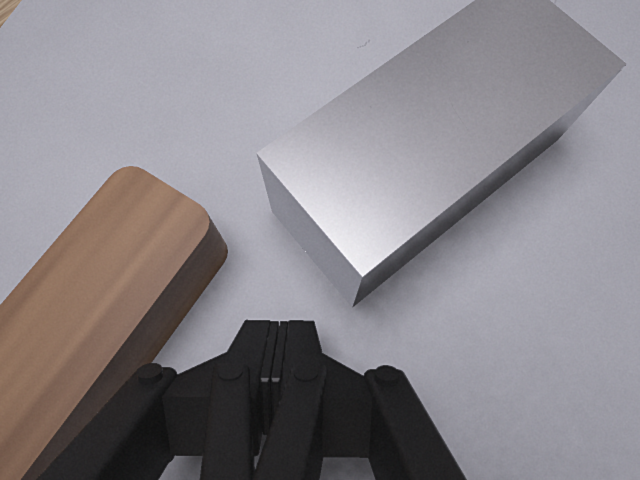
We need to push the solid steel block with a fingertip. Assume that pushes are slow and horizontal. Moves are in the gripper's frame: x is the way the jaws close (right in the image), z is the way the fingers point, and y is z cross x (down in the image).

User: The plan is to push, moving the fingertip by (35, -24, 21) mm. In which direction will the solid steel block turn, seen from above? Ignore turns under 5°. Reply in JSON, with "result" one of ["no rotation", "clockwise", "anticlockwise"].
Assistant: {"result": "anticlockwise"}

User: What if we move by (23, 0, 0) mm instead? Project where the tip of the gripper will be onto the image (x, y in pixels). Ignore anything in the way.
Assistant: (376, 346)
